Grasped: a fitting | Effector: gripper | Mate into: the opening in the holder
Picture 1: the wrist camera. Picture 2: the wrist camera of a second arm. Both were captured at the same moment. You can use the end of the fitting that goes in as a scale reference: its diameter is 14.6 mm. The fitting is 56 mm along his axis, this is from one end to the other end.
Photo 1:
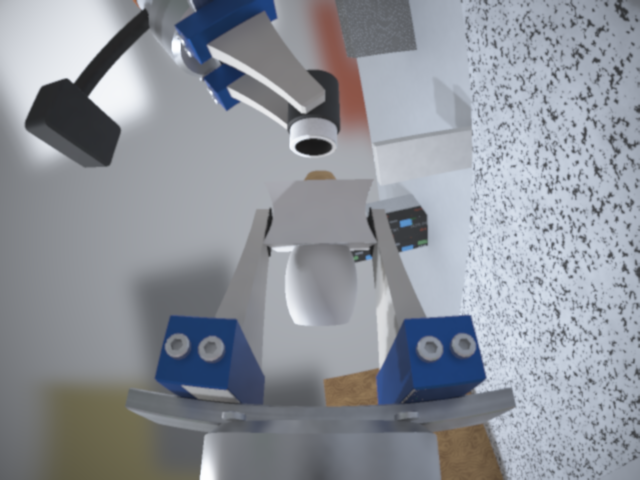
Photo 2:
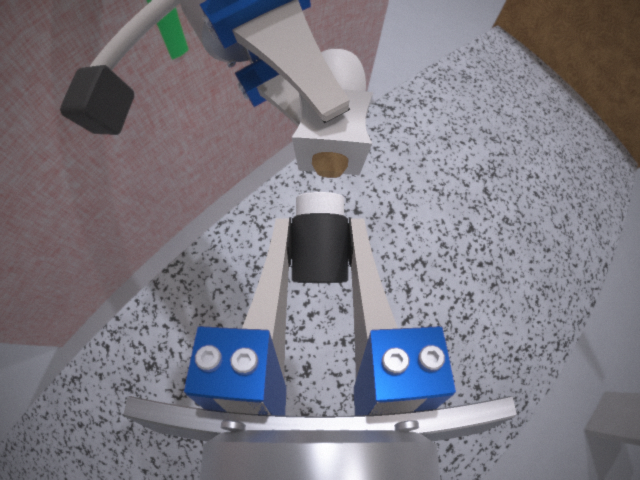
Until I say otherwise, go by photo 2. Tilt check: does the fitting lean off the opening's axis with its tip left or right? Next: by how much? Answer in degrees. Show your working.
Tip at [329, 174]
50 mm back along its center line: [336, 71]
If it were straight, that would be at [328, 71]
The difference has a component of 8.8 px right
At about 2.23 px/mm, that's 8.8 / 2.23 = 3.9 mm
Its back end leans asin(3.9 / 50) = 4° that way, so its tip points left
Answer: left, 4°
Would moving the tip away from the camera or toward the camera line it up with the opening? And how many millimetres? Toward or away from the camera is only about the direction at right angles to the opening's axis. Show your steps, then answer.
Photo 2: tip at [329, 174], opening at [320, 197]
Photo 1: tip at [320, 174], opening at [313, 147]
Let g be the gap along the axis, d the offset away from photo 2's camera, and s the offset to the right in photo 2
s ≈ 3.6 mm
In photo 2 it looks 9.2 mm out along the axis: 0.97 g - 0.23 d = 9.2
In photo 1 it looks 2.6 mm across the axis (right is positive): 1.0 d + 0.06 s = 2.6
Solving: g = 10.0 mm, d = 2.4 mm
Answer: toward, 2.4 mm
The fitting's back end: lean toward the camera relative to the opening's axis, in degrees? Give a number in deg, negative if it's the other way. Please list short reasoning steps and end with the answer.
Tip at [329, 174]
50 mm back along its center line: [336, 71]
If it were straight, that would be at [328, 71]
The difference has a component of 0.5 px away from the camera
At about 1.24 px/mm, that's 0.5 / 1.24 = 0.4 mm
Its back end leans asin(0.4 / 50) = 0° that way
Answer: 0
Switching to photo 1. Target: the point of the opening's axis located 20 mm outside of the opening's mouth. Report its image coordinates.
[313, 195]
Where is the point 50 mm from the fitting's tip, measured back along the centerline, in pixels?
[321, 306]
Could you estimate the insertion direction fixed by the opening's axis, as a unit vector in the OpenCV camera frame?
[0.00, -0.98, 0.20]
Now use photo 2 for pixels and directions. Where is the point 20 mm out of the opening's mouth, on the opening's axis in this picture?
[320, 149]
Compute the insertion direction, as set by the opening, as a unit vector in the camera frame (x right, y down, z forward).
[0.00, 1.00, -0.09]
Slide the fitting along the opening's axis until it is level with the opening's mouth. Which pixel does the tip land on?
[329, 199]
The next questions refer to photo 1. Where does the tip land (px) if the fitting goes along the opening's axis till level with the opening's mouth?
[320, 151]
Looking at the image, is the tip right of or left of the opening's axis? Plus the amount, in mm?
right, 2.6 mm
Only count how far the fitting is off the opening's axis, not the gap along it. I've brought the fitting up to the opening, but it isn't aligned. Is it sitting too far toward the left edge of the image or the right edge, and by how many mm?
The right edge, 2.6 mm
